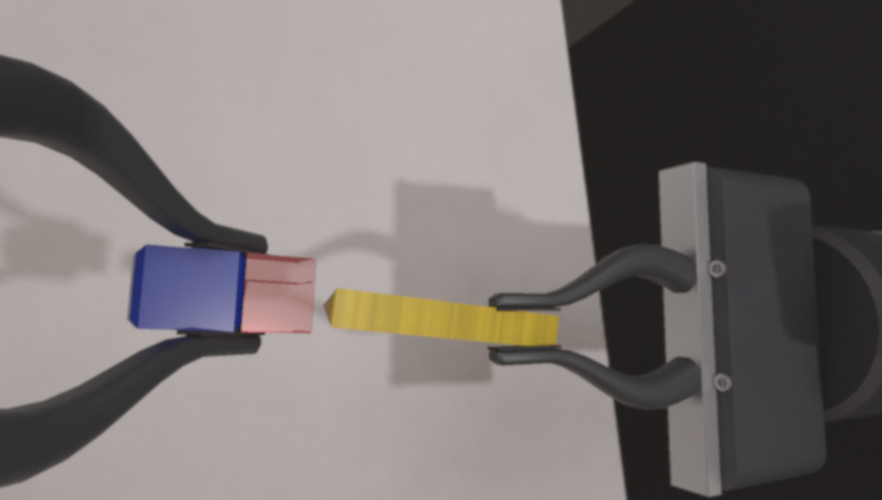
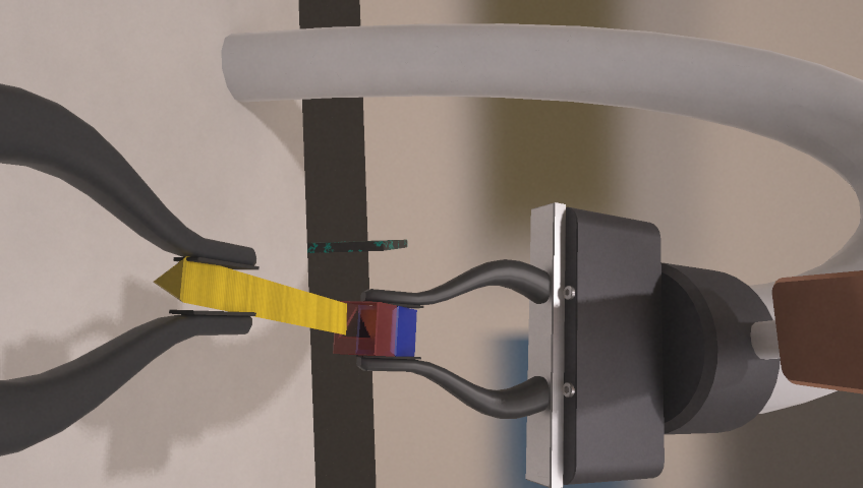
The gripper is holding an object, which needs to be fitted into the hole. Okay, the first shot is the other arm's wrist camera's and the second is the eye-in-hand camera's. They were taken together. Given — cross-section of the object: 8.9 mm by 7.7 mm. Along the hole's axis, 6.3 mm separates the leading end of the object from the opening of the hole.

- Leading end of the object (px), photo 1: (329, 306)
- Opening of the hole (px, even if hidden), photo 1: (305, 296)
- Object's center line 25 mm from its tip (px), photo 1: (425, 317)
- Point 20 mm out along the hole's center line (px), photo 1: (388, 301)
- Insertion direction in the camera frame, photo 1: [-0.88, -0.09, -0.47]
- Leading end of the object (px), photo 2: (339, 319)
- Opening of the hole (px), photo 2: (355, 327)
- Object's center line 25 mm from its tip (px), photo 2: (291, 308)
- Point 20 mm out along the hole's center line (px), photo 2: (322, 324)
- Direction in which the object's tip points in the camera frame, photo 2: [0.34, 0.23, 0.91]
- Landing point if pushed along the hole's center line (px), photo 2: (349, 321)
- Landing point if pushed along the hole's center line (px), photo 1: (301, 305)
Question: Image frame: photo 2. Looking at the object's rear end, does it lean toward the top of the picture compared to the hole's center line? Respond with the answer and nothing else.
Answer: Yes
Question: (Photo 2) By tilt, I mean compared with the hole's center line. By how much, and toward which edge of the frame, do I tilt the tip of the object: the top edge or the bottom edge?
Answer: 3° toward the top edge
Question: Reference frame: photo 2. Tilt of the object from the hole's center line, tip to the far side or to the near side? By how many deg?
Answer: 2° to the near side
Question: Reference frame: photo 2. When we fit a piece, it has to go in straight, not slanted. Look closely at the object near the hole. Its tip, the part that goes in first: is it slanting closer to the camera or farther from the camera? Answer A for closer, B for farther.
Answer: A
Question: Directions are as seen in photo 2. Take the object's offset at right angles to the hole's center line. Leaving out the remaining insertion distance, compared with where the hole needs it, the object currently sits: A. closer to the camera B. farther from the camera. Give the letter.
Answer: B
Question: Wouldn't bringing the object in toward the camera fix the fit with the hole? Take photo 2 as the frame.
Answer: Yes
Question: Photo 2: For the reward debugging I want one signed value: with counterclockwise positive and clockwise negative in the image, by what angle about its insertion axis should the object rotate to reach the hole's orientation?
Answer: 26°
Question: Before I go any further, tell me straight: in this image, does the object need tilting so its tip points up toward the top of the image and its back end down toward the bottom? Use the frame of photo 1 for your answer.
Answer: No
